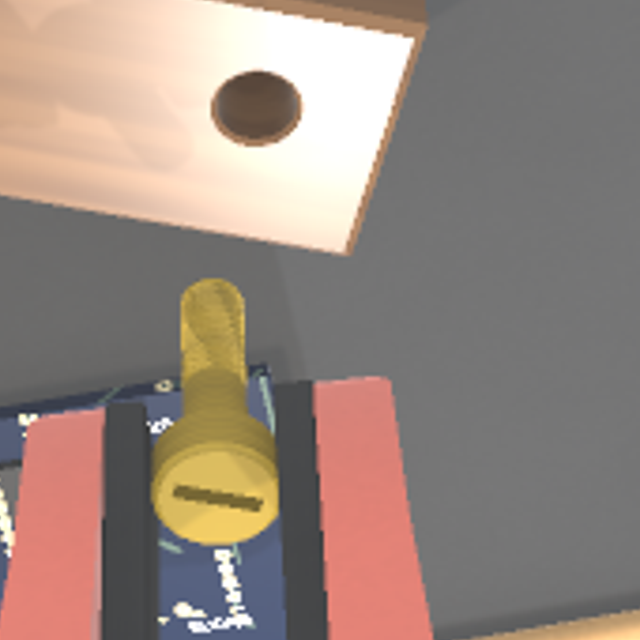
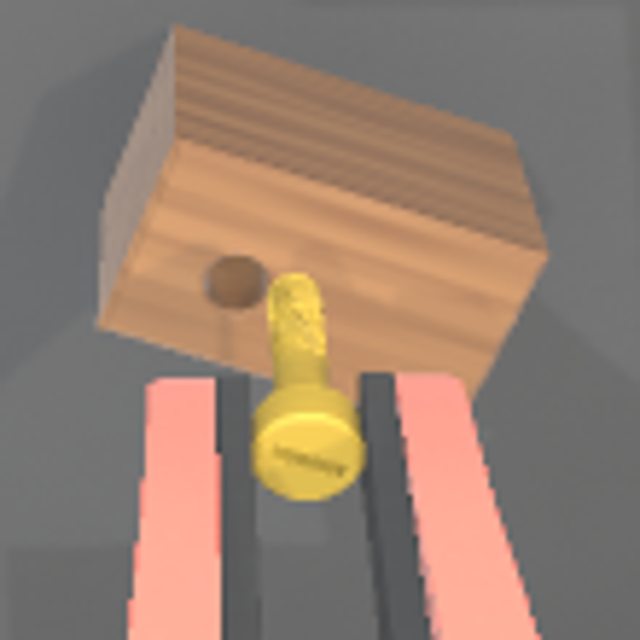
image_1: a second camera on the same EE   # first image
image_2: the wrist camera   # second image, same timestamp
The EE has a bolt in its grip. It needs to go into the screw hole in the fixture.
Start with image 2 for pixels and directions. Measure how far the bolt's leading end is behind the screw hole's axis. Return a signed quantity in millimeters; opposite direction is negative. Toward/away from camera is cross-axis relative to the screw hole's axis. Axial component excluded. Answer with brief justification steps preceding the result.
Image 2: tip at (294, 294), screw hole at (236, 285)
Image 1: tip at (211, 302), screw hole at (256, 108)
Let g be the gap along the axis, d the offset away from image 2's camera, and s the offset to the right in image 2
s ≈ 4.4 mm
In image 2 it looks 0.9 mm out along the axis: 0.53 g + 0.85 d - 0.02 s = 0.9
In image 1 it looks 11.9 mm out along the axis: 0.57 g - 0.81 d + 0.12 s = 11.9
Solving: g = 11.5 mm, d = -6.0 mm
=> -6.0
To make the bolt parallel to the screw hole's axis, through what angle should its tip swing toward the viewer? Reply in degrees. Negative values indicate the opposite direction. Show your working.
If it were straight, the bolt would be seen about 32° from end-on
It's seen about 35° from end-on
Its back end leans 35 - 32 = 3° away from the viewer, so its tip points toward the viewer
=> -3
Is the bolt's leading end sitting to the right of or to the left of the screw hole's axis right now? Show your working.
Tip at (294, 294), screw hole at (236, 285)
Gap along the axis ≈ 11.4 mm
Pushed straight in, it lands at (286, 217)
Its miss has a component of 55.2 px to the right
Scale that way ≈ 12.49 px/mm
Offset = 55.2 / 12.49 = 4.4 mm
=> Right
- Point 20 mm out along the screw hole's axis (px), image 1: (267, 301)
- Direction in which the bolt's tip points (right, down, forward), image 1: [-0.01, -0.59, 0.81]
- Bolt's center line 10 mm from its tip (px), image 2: (301, 375)
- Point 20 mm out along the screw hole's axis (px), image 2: (244, 431)
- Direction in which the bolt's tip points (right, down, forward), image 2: [0.02, -0.53, 0.85]
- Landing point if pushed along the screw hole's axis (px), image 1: (208, 194)
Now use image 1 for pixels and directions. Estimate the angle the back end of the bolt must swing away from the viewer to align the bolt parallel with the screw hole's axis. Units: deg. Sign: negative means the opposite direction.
3
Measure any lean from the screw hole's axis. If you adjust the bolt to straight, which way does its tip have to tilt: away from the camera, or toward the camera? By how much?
Toward the camera, 3 degrees
